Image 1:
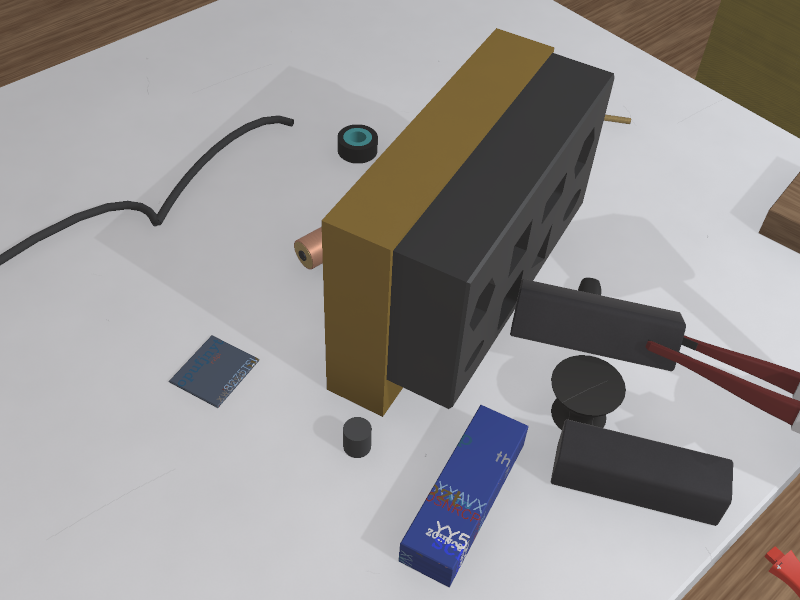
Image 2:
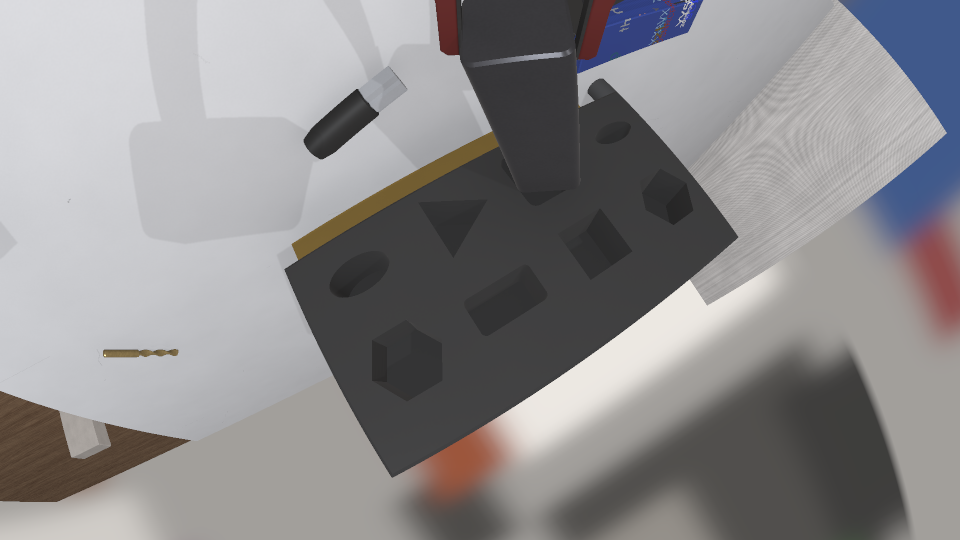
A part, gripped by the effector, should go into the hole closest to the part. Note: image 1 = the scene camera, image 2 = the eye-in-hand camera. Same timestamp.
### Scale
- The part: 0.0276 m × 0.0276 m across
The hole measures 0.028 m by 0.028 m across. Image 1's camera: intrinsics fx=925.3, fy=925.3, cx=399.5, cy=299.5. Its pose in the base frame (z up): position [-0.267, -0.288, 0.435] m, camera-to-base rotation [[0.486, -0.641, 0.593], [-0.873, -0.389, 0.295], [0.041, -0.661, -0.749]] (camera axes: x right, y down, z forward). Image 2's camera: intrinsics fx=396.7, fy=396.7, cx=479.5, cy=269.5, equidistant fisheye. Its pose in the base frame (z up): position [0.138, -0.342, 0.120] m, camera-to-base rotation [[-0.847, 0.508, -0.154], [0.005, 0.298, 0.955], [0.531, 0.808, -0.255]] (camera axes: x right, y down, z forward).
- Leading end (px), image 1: (515, 306)
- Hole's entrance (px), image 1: (510, 300)
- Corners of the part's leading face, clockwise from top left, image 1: (521, 278), (519, 290), (509, 335), (512, 322)
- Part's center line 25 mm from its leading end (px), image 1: (560, 316)
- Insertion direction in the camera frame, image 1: [-0.87, -0.39, 0.30]
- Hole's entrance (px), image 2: (540, 170)
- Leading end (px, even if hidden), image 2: (547, 162)
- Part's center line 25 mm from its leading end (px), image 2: (541, 135)
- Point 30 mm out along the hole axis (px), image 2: (550, 130)
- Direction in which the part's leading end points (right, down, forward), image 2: [0.24, 0.16, 0.96]
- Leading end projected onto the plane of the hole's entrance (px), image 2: (545, 168)
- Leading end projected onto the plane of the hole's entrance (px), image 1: (508, 303)

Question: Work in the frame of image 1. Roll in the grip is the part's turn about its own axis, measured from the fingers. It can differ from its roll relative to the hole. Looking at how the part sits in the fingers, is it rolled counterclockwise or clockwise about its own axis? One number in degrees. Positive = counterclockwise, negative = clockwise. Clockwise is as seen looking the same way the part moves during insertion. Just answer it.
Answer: 0.1

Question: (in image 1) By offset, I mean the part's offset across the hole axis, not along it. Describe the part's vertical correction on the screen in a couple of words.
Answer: Move it up

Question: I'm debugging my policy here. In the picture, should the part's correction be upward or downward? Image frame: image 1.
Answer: Upward

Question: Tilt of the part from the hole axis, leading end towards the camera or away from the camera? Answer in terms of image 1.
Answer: Towards

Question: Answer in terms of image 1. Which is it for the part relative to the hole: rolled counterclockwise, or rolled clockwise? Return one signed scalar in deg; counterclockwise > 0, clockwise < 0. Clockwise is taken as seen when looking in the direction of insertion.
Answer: -33.0

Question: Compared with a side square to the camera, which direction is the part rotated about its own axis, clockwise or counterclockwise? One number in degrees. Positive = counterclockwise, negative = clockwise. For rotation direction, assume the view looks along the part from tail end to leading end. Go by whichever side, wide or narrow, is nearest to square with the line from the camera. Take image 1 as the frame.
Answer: 15.1

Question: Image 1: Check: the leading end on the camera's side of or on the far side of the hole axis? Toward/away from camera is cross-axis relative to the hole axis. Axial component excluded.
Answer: Camera's side

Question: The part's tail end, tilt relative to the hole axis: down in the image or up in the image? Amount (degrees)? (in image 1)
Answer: Up, 11.1°

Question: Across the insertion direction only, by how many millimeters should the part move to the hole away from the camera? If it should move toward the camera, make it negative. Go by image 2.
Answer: -2.0 mm

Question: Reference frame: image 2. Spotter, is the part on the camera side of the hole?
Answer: No

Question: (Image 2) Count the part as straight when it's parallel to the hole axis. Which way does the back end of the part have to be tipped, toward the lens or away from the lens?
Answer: Away from the lens
